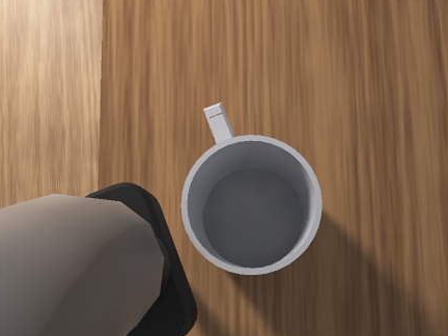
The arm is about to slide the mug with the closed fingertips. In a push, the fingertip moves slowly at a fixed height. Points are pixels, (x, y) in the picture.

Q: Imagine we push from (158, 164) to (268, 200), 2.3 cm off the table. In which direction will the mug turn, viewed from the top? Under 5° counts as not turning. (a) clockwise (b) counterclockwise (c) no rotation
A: a
